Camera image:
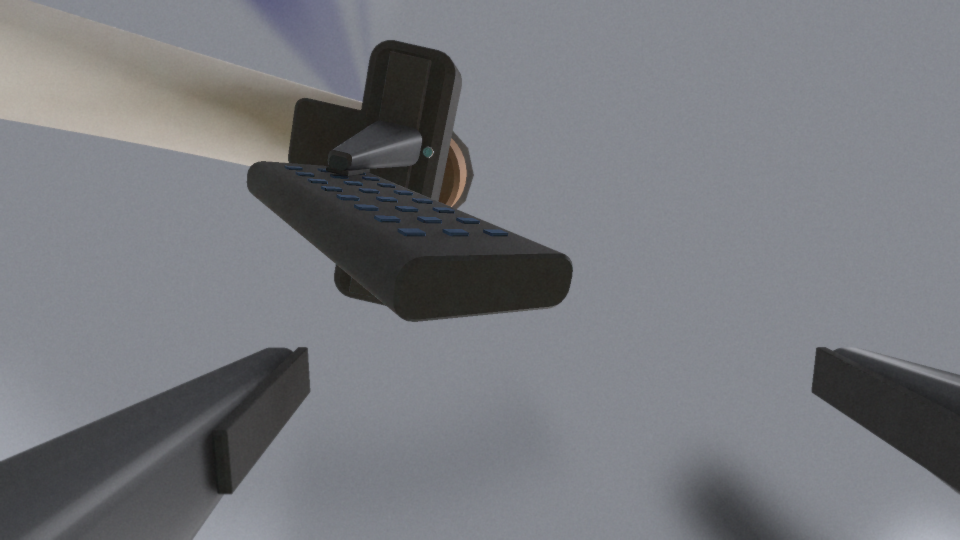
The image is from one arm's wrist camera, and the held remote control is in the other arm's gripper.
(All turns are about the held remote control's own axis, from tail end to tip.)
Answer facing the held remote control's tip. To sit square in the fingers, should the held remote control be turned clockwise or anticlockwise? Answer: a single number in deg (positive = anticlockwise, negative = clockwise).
-5

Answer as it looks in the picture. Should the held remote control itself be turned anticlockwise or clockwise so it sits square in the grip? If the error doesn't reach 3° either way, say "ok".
clockwise

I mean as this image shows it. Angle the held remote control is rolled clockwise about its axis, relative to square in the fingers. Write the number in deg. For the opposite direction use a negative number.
-5
